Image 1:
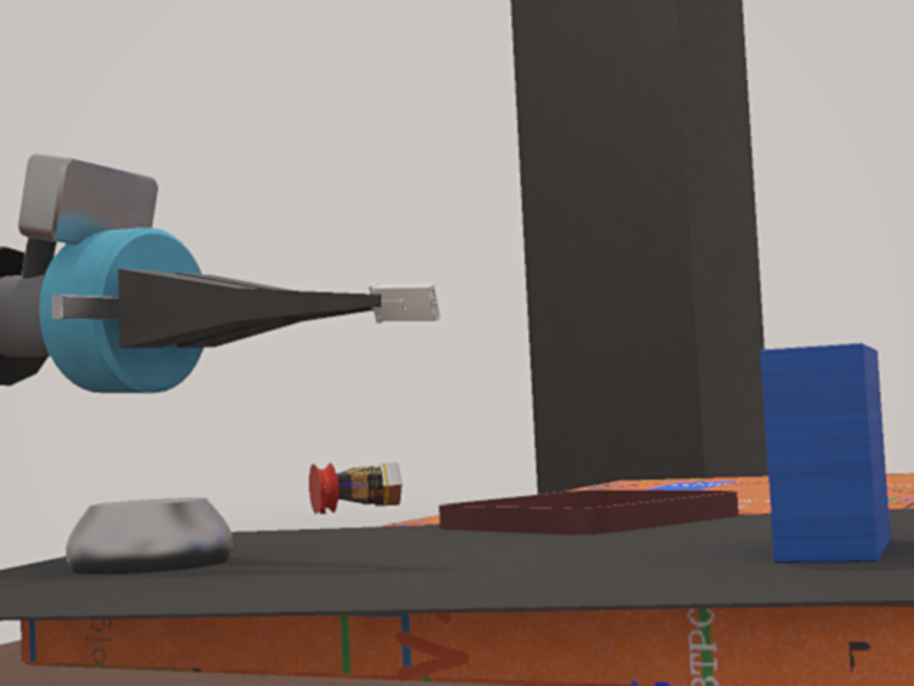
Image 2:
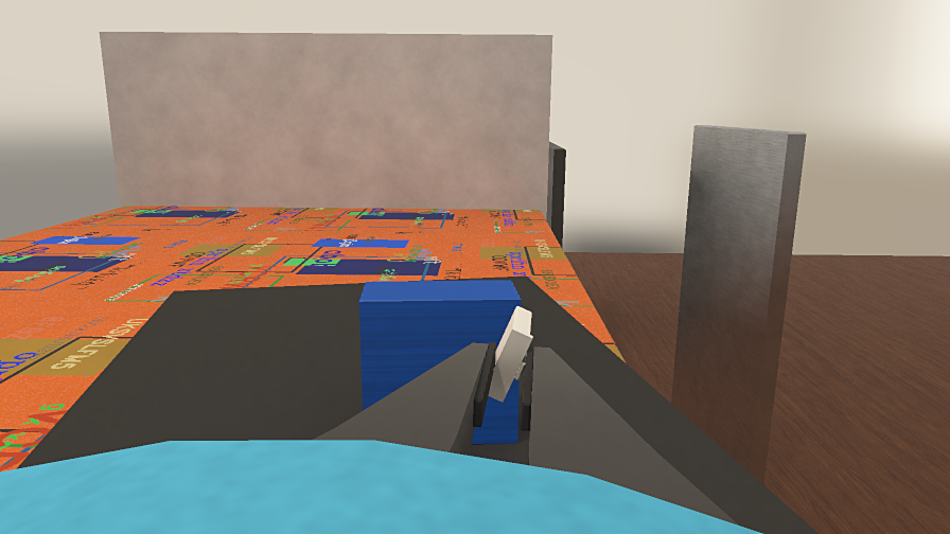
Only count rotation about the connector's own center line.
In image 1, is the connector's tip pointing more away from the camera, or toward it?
toward

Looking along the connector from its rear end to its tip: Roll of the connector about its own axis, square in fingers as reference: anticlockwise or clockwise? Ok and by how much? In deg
21° clockwise

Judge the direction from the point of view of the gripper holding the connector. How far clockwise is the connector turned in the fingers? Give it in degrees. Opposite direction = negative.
+21

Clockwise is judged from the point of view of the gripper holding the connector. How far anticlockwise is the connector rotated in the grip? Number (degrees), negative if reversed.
-21

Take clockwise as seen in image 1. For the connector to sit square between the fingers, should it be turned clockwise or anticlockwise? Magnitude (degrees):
21° clockwise
